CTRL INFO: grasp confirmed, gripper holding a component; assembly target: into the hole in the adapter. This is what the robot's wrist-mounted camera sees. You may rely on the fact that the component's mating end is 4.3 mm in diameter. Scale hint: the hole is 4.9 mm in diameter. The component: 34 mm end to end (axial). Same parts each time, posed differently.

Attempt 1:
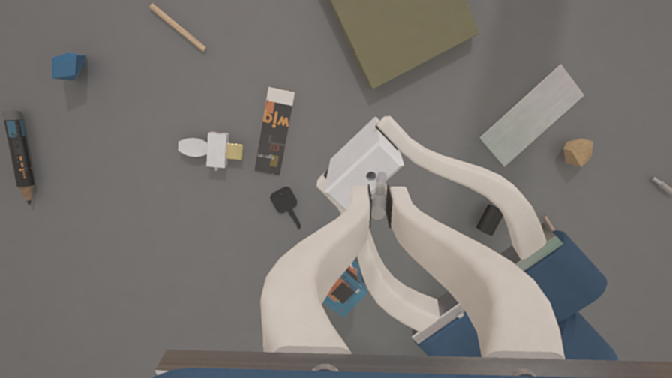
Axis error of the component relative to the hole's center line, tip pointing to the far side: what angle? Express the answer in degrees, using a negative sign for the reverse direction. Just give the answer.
-4

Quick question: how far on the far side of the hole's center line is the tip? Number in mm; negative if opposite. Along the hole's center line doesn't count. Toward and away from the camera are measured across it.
0.0
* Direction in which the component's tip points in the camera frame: [0.15, -0.46, 0.88]

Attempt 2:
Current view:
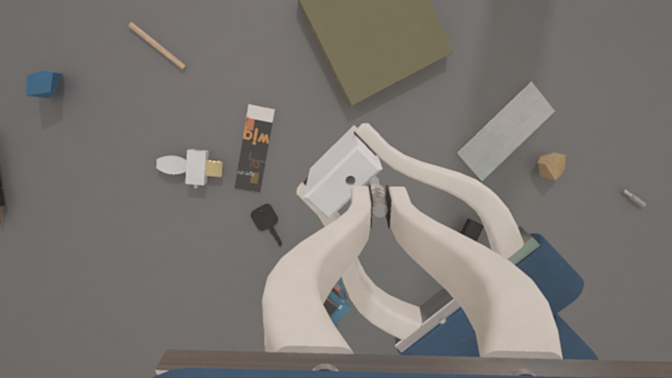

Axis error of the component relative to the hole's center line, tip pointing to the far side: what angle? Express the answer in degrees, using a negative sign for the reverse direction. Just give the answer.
-2
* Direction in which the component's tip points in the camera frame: [0.02, -0.36, 0.93]
